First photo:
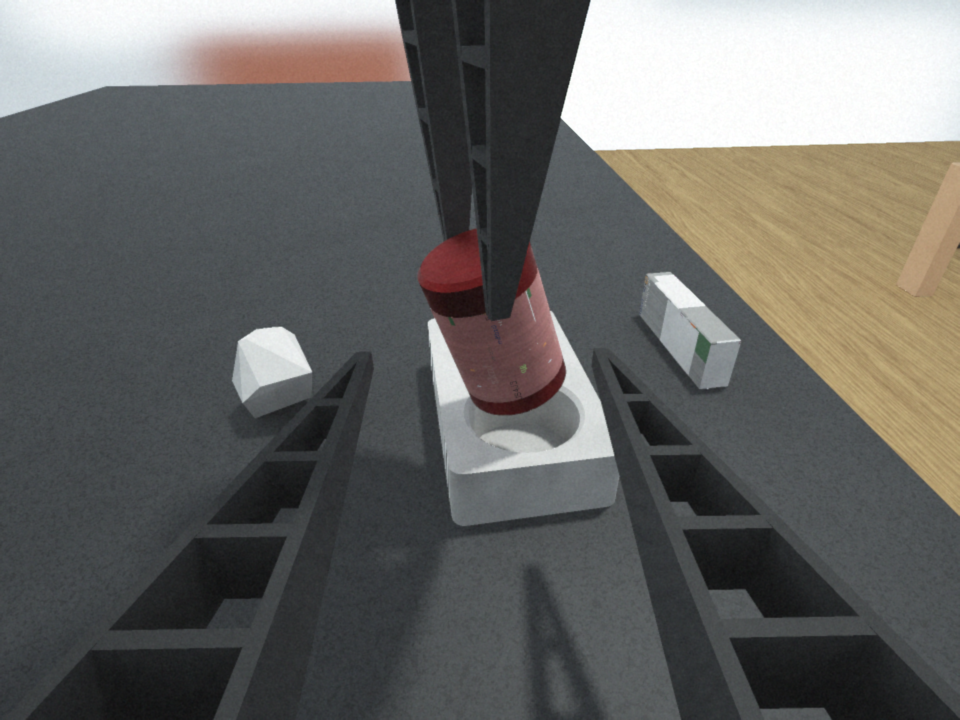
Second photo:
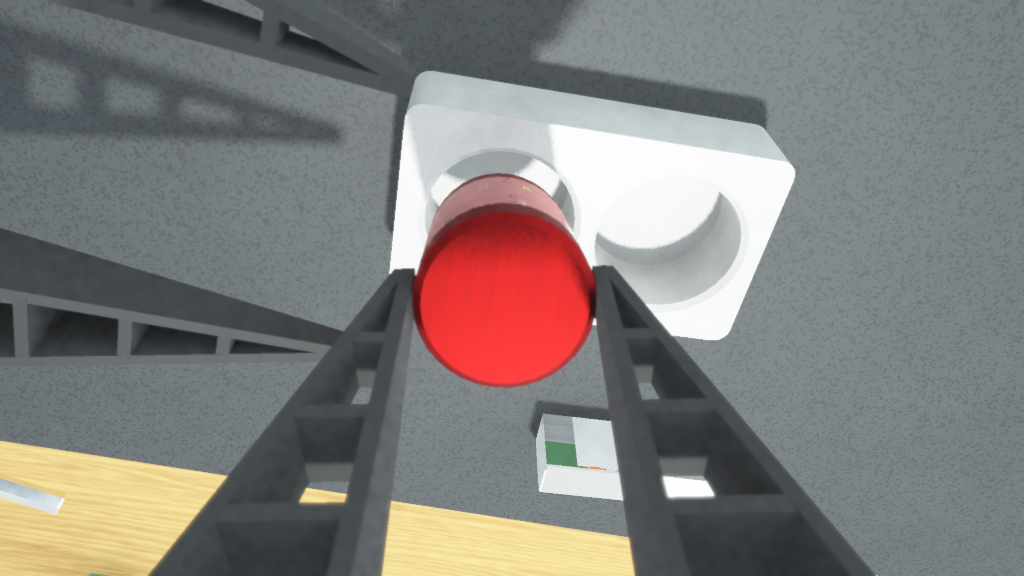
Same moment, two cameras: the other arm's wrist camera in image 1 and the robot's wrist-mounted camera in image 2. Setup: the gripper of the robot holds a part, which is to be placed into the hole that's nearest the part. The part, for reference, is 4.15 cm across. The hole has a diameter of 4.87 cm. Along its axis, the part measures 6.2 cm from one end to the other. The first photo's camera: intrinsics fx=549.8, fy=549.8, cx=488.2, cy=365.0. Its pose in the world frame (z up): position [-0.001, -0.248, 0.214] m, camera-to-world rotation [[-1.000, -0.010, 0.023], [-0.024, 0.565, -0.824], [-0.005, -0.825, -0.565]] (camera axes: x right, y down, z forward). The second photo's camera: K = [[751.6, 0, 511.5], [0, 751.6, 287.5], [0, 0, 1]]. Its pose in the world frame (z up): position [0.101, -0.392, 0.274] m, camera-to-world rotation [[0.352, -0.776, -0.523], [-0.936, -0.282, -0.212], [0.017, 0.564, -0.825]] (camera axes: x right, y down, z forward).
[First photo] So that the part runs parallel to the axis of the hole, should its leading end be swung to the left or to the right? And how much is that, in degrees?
left, 17°
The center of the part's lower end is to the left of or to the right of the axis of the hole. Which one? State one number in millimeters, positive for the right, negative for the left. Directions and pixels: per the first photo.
-2.9
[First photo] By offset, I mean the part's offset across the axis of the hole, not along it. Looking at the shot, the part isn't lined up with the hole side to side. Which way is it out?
Left
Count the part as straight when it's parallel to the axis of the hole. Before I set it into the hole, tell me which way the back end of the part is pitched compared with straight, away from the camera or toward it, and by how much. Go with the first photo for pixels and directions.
Toward the camera by 6°
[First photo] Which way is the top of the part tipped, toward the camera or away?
toward
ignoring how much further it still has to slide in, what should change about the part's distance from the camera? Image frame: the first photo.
make it farther
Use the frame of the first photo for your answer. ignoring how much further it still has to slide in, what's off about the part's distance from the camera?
it's too close
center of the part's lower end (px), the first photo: [518, 382]
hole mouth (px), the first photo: [524, 410]
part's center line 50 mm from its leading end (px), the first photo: [481, 282]
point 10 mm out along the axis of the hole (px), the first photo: [524, 392]
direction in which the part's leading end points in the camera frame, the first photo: [0.30, 0.74, 0.60]
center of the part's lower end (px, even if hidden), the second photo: [498, 241]
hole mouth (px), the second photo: [499, 224]
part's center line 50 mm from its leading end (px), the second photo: [503, 289]
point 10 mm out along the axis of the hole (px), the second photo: [499, 239]
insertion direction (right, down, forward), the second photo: [-0.02, -0.56, 0.83]
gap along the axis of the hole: 16.2 mm
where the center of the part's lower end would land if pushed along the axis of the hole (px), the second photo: [498, 215]
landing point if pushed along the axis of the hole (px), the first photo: [517, 412]
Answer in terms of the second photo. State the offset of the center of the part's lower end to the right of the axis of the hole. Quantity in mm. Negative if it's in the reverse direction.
-0.3
